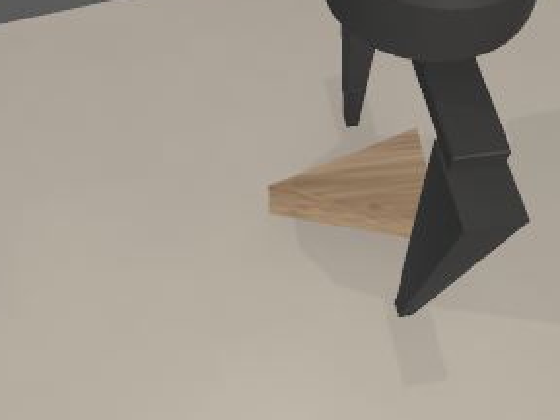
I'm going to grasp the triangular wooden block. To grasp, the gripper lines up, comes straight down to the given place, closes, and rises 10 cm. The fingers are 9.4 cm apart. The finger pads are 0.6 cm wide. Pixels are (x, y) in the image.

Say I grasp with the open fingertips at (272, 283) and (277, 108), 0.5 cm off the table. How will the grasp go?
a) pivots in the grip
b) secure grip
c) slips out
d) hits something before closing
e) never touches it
b
